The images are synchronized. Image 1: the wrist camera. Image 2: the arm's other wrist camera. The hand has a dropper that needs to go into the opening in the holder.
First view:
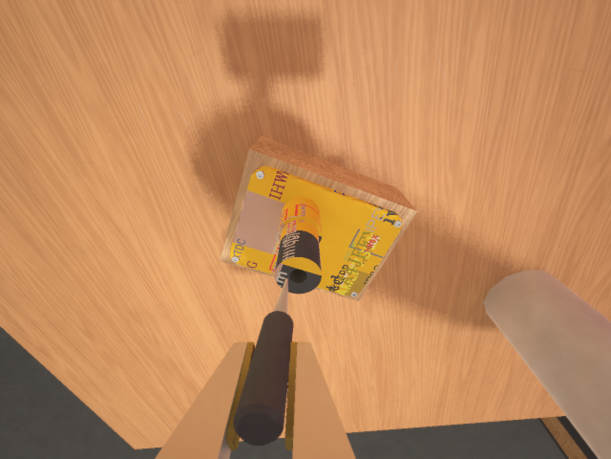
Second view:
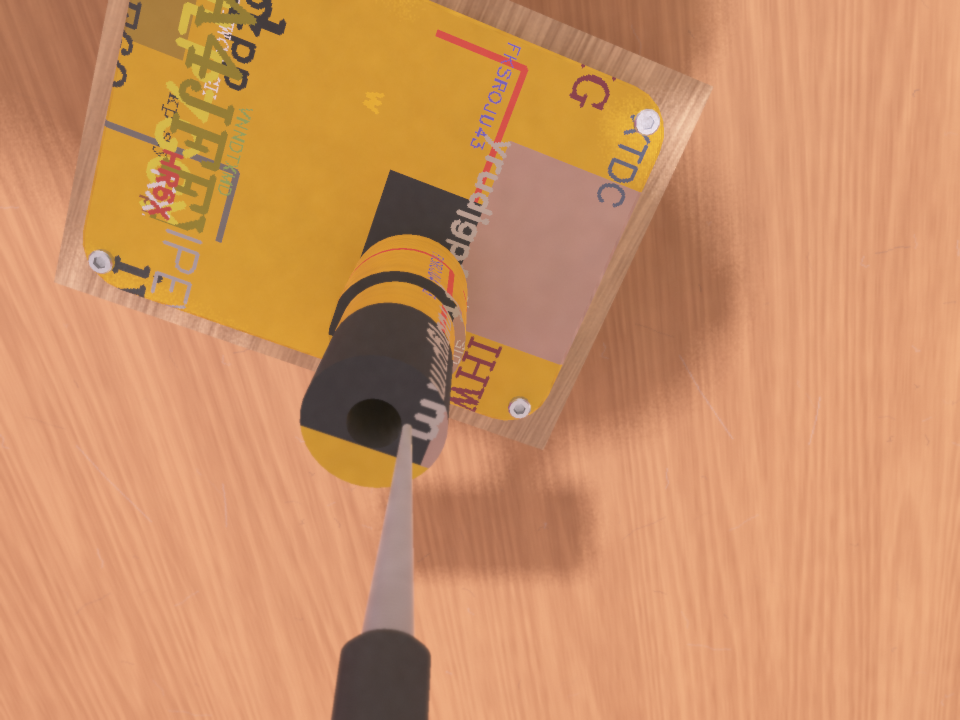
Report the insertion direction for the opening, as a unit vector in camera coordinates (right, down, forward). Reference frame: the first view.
[0.00, -0.49, 0.87]
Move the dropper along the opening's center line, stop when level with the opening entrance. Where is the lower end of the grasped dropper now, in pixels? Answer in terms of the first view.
[287, 276]
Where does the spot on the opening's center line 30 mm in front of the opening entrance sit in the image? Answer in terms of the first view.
[295, 330]
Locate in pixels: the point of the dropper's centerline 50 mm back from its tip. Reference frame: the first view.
[272, 355]
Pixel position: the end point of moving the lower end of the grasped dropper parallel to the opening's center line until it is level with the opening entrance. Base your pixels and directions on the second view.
[408, 421]
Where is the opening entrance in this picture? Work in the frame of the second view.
[373, 423]
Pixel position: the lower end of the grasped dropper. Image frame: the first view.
[287, 279]
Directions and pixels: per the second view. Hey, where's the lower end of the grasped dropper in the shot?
[407, 427]
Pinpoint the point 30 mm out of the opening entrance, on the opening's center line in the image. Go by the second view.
[341, 545]
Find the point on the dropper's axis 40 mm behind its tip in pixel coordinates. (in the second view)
[382, 693]
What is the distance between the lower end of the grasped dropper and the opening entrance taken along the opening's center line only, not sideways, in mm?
2 mm
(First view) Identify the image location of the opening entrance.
[298, 276]
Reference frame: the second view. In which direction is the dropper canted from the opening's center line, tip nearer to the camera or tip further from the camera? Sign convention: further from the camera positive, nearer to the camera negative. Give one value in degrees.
-16
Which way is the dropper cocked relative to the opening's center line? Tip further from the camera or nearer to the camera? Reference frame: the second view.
nearer
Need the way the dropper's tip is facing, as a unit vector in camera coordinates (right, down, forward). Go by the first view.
[0.01, -0.22, 0.98]
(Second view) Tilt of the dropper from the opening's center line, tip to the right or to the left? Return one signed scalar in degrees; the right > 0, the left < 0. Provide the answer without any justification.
-4
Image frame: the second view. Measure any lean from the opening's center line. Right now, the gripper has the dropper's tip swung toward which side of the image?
Left
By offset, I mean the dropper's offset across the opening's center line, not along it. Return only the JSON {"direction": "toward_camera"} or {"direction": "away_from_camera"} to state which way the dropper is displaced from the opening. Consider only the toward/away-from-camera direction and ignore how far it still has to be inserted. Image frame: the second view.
{"direction": "toward_camera"}
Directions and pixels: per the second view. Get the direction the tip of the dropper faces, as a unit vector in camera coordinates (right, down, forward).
[0.00, -0.63, 0.78]
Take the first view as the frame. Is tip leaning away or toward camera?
away
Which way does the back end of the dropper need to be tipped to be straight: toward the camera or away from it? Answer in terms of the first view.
The back end needs to be tipped away from the camera.
